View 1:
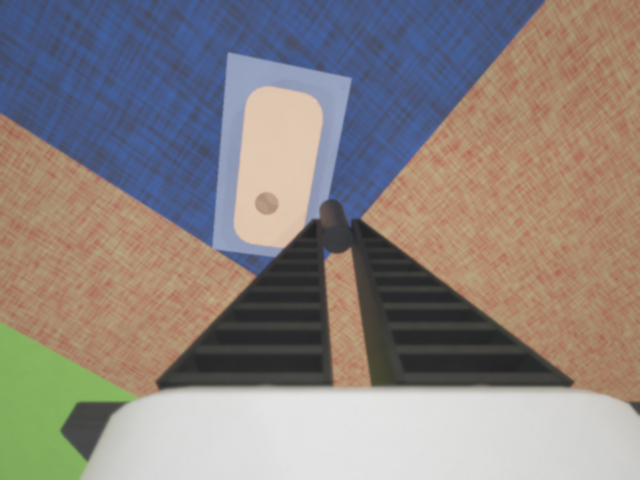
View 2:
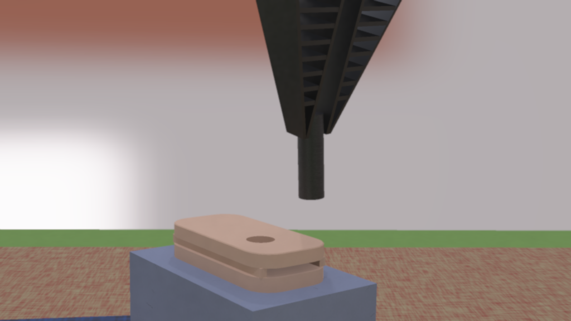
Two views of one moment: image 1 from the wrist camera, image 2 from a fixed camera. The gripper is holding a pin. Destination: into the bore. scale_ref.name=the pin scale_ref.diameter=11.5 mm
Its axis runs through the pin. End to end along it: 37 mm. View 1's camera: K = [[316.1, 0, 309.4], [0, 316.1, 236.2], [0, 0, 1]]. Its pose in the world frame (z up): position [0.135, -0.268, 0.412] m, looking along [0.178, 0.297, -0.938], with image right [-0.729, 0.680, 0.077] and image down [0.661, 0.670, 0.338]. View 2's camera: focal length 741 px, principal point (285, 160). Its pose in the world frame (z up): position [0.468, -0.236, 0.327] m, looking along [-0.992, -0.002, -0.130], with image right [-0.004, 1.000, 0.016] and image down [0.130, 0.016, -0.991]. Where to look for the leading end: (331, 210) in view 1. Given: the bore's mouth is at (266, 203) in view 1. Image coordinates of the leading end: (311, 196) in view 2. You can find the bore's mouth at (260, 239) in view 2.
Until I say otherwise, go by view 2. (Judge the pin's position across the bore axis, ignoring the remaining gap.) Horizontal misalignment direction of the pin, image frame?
right
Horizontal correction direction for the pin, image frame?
left
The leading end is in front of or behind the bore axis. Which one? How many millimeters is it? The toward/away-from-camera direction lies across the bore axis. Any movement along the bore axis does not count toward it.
22.2 mm behind
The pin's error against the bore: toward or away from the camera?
Away
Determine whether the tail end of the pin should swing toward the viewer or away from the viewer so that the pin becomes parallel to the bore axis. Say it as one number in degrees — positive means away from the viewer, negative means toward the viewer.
4
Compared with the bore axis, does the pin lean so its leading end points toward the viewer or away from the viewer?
away
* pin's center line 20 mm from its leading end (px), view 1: (334, 224)
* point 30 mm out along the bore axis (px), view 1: (263, 220)
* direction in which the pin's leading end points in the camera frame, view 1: [0.00, -0.36, 0.93]
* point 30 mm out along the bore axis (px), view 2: (261, 167)
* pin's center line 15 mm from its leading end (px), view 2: (310, 163)
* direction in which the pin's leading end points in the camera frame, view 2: [0.02, 0.98, 0.20]
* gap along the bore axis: 14.2 mm
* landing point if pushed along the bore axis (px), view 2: (310, 228)
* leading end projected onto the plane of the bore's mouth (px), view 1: (327, 203)
